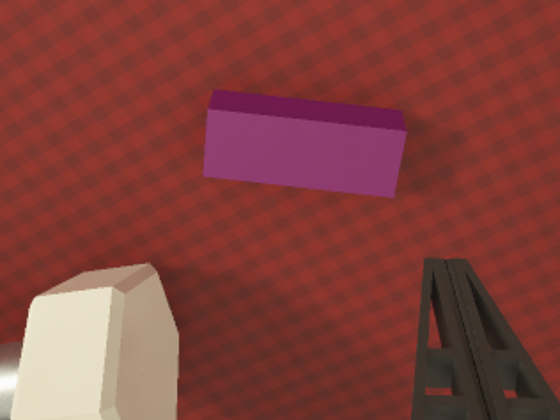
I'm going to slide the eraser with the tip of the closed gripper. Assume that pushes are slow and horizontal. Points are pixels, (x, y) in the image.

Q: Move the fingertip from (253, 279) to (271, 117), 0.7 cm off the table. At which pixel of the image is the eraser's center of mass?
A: (302, 143)

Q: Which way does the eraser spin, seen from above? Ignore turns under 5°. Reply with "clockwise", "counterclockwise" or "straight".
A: clockwise
